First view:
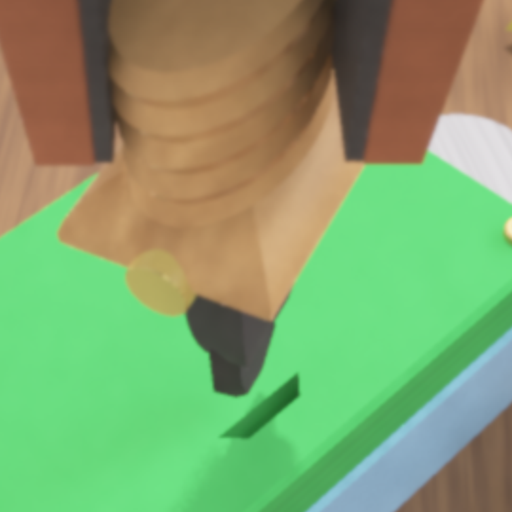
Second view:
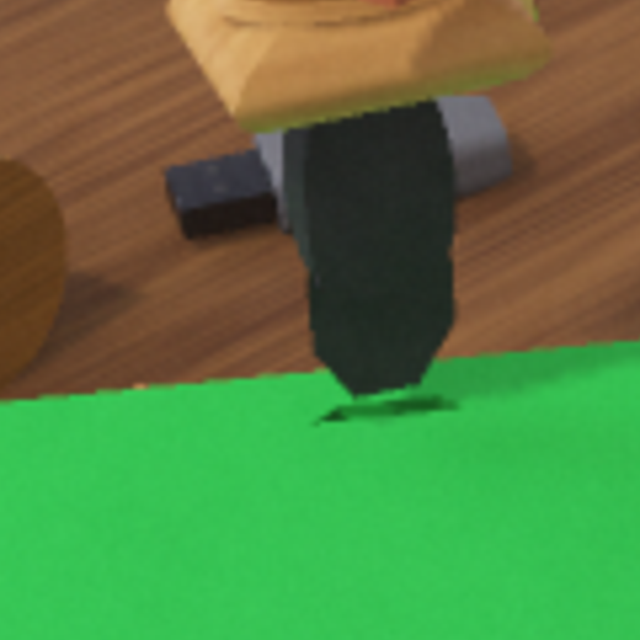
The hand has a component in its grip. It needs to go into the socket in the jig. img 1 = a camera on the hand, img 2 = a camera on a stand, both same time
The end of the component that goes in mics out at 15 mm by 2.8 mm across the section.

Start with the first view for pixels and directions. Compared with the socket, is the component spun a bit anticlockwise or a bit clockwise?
anticlockwise

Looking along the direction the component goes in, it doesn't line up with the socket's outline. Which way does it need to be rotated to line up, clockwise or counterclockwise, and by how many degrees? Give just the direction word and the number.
clockwise 19

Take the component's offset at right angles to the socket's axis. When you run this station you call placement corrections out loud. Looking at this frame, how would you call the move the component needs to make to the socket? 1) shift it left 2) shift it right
2

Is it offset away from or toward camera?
Away

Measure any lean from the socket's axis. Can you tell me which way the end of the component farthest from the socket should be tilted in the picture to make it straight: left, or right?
Right

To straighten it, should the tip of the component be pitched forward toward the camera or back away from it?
The tip should be pitched forward toward the camera.
